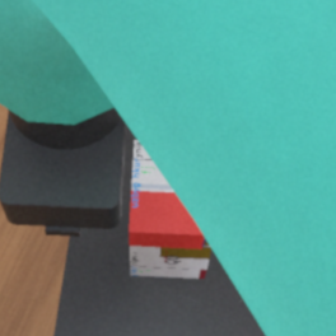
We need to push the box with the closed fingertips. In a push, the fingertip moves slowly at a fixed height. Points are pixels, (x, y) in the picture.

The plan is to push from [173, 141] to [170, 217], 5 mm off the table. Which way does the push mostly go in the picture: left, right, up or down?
down

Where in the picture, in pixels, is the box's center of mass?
[171, 212]

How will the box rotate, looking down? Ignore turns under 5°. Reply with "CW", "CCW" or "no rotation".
no rotation
